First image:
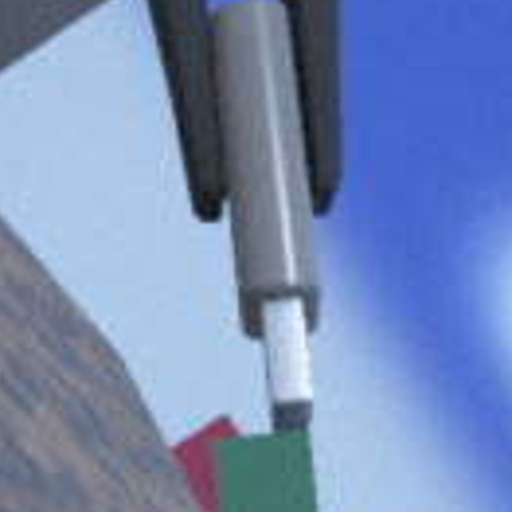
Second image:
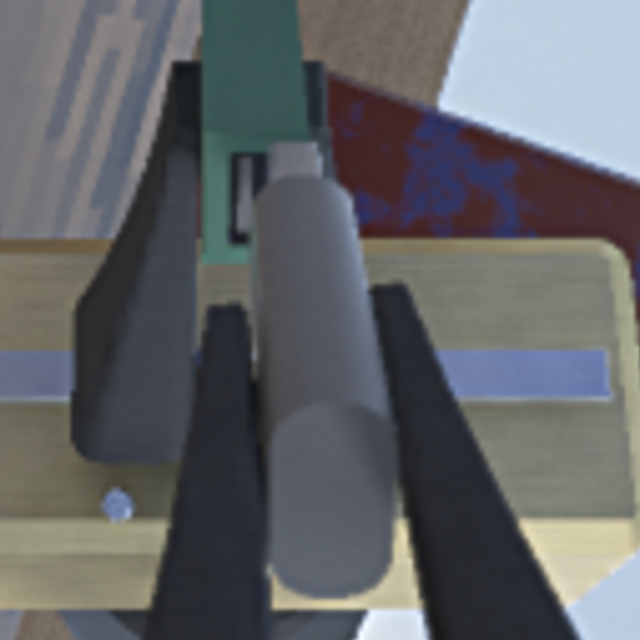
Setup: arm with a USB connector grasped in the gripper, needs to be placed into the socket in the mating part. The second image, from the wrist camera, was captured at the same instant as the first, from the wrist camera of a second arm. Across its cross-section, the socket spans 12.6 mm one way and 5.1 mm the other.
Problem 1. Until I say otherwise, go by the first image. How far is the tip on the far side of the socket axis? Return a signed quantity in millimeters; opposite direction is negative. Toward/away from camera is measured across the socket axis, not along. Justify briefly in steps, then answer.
The first image: tip at (292, 417), socket at (260, 435)
The second image: tip at (292, 196), socket at (254, 200)
Let g be the gap along the axis, d the offset away from the first image's camera, and s the offset to the right in the first image
s ≈ 3.6 mm
In the first image it looks 1.6 mm out along the axis: 1.0 g - 0.02 d = 1.6
In the second image it looks -0.2 mm out along the axis: 0.67 g - 0.74 d + 0.06 s = -0.2
Solving: g = 1.6 mm, d = 2.0 mm
=> 2.0

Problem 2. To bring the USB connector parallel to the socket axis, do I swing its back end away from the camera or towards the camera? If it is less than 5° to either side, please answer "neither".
towards
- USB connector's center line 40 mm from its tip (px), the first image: (256, 99)
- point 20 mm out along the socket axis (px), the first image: (241, 254)
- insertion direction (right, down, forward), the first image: [0.10, 0.99, -0.07]
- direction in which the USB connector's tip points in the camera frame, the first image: [0.08, 0.94, -0.32]
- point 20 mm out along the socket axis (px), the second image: (262, 350)
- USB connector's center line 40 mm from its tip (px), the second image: (323, 436)
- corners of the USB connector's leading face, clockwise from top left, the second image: (270, 140), (317, 140), (314, 250), (269, 250)
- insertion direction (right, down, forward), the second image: [0.00, -0.61, 0.79]
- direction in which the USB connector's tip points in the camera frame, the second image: [0.00, -0.39, 0.92]
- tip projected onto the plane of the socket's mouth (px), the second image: (292, 184)
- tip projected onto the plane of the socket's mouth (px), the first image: (293, 432)
